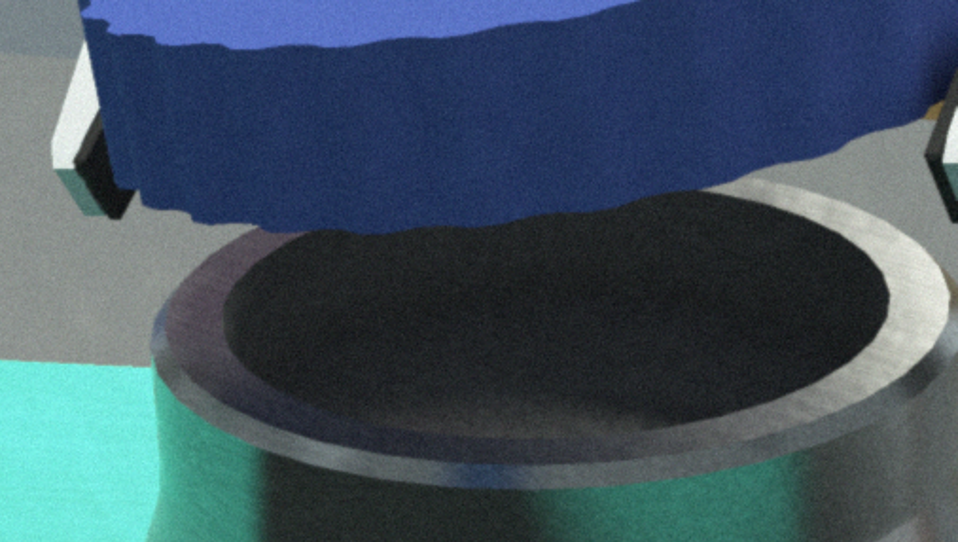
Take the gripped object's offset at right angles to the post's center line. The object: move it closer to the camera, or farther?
Farther
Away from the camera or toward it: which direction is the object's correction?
Away from the camera.
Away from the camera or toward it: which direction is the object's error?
Toward the camera.
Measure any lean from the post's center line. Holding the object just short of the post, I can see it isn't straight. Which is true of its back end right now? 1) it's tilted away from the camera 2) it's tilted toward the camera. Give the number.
1
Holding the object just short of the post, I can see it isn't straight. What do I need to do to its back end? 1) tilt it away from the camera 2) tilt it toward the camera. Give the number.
2
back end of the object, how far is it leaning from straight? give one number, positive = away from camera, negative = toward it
+4°
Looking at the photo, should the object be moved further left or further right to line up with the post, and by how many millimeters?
Further left, 1.2 mm
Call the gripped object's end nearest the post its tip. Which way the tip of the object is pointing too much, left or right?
It points too much to the right.
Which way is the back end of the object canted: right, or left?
It's canted left.
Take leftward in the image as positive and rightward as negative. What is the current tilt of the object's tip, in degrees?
-7°
